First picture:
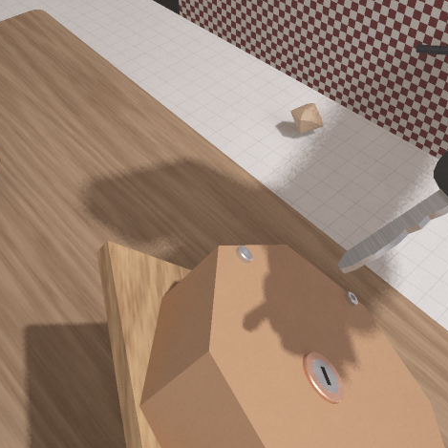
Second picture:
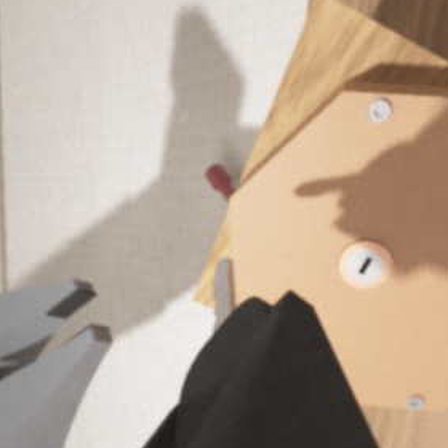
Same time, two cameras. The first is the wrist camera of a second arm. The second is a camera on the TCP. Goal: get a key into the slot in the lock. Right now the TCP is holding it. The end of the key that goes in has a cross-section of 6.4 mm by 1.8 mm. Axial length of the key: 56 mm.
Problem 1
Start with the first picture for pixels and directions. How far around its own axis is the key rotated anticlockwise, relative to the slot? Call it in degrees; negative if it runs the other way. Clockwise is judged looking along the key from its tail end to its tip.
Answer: -15
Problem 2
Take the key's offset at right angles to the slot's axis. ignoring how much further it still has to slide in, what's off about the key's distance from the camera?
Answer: it's too close
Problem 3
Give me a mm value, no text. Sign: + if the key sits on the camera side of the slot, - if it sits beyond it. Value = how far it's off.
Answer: 36.9
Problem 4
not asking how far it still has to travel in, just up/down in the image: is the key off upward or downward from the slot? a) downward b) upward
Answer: b
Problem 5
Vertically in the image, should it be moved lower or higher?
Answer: Lower
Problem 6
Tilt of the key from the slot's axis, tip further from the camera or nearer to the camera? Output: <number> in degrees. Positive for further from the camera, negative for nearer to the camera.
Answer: -14
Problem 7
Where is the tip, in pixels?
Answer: (340, 269)
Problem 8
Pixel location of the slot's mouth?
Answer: (325, 375)
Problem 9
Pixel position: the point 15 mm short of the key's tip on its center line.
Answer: (394, 233)
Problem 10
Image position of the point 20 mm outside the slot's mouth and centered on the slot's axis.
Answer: (373, 343)
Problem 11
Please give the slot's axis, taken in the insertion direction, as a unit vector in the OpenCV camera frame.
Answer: [-0.67, 0.58, 0.46]
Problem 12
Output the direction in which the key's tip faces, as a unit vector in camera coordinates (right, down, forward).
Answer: [-0.80, 0.55, 0.24]
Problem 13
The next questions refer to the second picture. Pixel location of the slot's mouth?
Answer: (365, 265)
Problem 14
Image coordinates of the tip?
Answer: (222, 262)
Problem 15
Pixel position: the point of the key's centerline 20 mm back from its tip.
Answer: (223, 305)
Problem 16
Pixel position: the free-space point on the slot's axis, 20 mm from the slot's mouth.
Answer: (367, 295)
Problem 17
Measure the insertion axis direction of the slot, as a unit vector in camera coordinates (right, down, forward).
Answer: [0.08, -0.48, 0.87]
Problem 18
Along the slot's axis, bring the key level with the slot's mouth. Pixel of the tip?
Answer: (250, 210)
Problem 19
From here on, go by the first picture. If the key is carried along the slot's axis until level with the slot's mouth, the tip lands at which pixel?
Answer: (233, 352)
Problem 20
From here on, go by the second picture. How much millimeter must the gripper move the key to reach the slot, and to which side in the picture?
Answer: 40.9 mm to the right
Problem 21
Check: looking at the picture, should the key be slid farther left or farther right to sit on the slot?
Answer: Farther right
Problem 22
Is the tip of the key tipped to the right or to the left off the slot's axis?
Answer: left
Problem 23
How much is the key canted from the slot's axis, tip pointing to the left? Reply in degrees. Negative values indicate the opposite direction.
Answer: 14
